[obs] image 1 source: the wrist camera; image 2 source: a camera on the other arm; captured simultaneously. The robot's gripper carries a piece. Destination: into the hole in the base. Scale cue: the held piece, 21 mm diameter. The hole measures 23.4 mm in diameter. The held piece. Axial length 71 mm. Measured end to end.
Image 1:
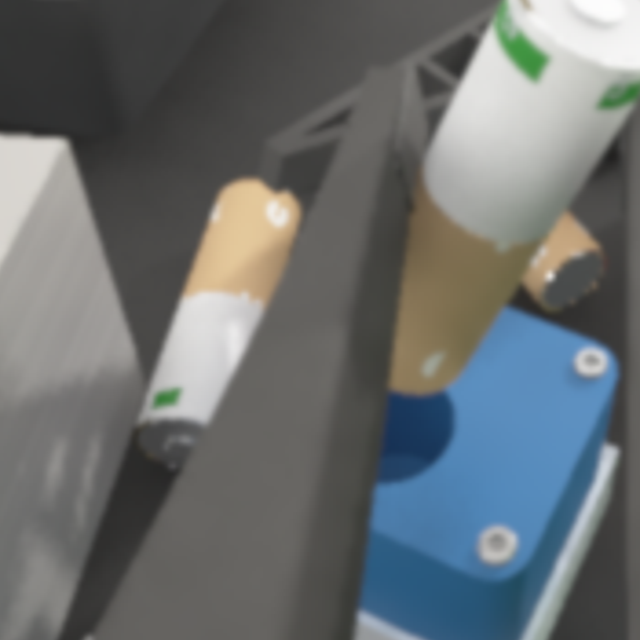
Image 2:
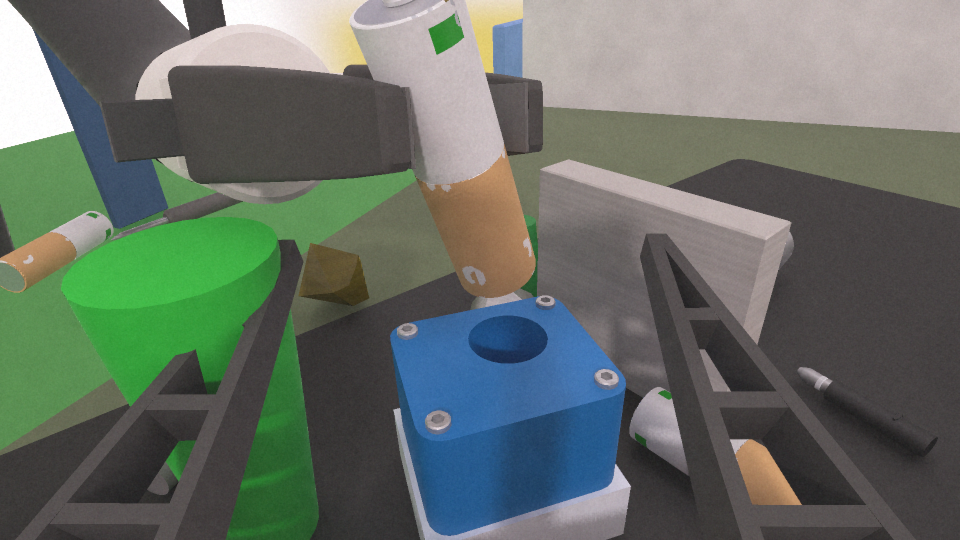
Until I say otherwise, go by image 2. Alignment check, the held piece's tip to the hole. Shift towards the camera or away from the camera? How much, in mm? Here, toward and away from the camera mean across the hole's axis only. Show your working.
Image 2: bottom at (497, 269), hole at (507, 338)
Image 1: bottom at (407, 338), hole at (389, 422)
Let g be the gap along the axis, d the offset away from image 2's camera, and s the offset to the right in image 2
s ≈ -2.7 mm
In image 2 it looks 18.3 mm out along the axis: 0.8 g + 0.6 d + 0.01 s = 18.3
In image 1 it looks 12.6 mm out along the axis: 0.53 g - 0.51 d + 0.68 s = 12.6
Solving: g = 24.8 mm, d = -2.5 mm
Final answer: Away, 2.5 mm
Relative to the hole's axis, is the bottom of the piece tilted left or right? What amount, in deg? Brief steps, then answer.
Bottom at (497, 269)
50 mm back along its center line: (438, 100)
If it were straight, that would be at (493, 72)
The difference has a component of 51.9 px left
At about 4.71 px/mm, that's 51.9 / 4.71 = 11.0 mm
Its rear end leans asin(11.0 / 50) = 13° that way, so its bottom points right
Final answer: Right, 13 deg
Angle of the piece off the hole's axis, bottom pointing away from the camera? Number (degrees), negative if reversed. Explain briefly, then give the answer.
If it were straight, the piece would be seen about 61° from end-on
It's seen about 46° from end-on
Its rear end leans 61 - 46 = 15° towards the camera, so its bottom points away from the camera
Final answer: 15
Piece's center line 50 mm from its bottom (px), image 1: (530, 121)
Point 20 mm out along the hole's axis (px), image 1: (385, 355)
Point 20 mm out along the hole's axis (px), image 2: (507, 279)
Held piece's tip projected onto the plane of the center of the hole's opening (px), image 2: (498, 343)
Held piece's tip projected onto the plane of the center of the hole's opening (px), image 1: (409, 423)
